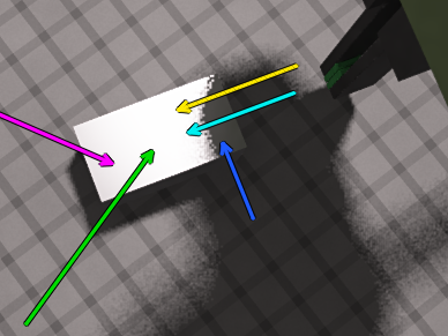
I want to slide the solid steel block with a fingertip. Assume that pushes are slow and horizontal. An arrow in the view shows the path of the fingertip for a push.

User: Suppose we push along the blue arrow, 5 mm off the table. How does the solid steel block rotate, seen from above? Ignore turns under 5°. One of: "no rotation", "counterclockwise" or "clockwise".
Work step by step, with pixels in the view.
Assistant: The push goes from (253, 218) to (222, 143).
In the view, it goes mostly up.
The center of mass is at (159, 144).
The push's line passes right of the center of mass.
Pushing up, right of the center of mass, turns it counterclockwise.
Answer: counterclockwise
